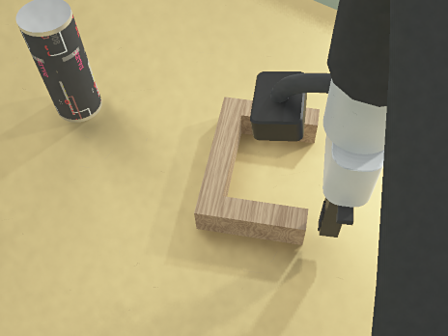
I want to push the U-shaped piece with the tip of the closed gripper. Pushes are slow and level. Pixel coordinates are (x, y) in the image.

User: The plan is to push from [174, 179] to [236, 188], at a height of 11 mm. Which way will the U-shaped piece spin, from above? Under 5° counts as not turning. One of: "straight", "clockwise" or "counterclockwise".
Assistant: counterclockwise
